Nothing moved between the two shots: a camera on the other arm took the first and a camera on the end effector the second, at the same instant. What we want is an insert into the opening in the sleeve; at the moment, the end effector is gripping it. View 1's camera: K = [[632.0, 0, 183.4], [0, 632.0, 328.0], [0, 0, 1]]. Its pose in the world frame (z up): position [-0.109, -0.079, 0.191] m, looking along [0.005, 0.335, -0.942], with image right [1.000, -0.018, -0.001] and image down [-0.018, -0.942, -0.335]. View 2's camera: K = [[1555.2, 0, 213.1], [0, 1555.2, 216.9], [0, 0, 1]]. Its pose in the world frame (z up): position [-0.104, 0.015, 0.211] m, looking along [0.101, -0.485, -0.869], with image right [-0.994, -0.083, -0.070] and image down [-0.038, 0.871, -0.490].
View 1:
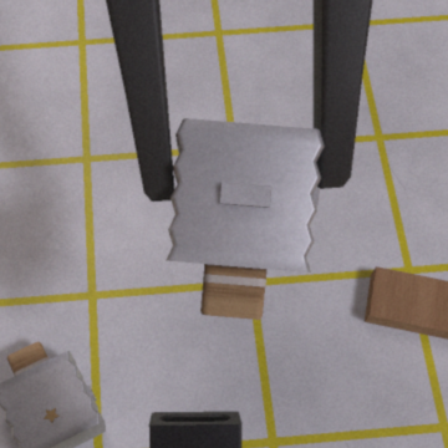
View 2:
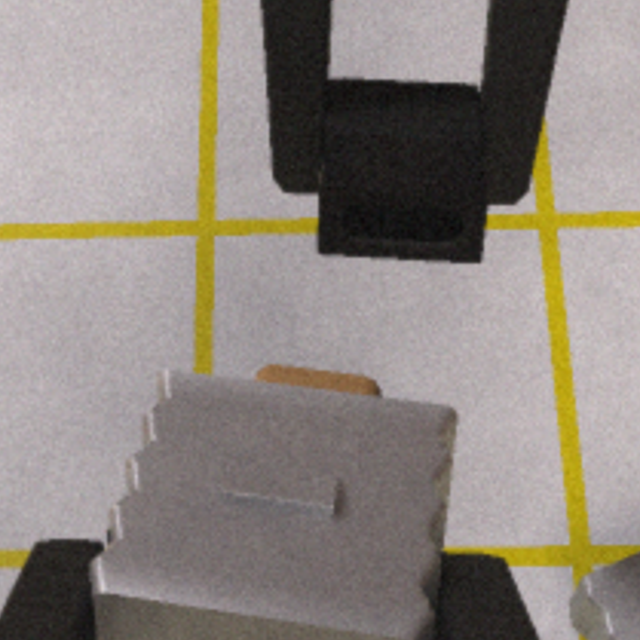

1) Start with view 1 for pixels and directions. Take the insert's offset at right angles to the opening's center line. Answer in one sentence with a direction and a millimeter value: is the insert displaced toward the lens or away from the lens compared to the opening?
It is displaced 6.3 mm away from the lens.

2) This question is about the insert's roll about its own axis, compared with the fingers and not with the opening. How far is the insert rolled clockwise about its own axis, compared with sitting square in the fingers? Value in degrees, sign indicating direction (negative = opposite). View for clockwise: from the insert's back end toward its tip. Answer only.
0

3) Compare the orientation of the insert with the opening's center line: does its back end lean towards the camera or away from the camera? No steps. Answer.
Away

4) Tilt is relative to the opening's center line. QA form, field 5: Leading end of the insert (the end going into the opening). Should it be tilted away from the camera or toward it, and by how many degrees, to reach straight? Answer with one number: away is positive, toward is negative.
3°
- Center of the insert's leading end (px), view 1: (231, 316)
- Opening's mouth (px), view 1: (195, 417)
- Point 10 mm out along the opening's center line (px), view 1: (194, 361)
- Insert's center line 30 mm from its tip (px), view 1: (246, 146)
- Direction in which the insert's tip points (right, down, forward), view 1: [-0.08, 0.99, 0.11]
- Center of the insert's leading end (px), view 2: (319, 383)
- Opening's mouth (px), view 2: (401, 225)
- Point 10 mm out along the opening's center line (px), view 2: (400, 285)
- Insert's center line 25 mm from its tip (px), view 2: (270, 599)
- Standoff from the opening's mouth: 16.9 mm
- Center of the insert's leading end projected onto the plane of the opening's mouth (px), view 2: (327, 274)
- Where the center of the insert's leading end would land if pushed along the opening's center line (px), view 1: (231, 407)
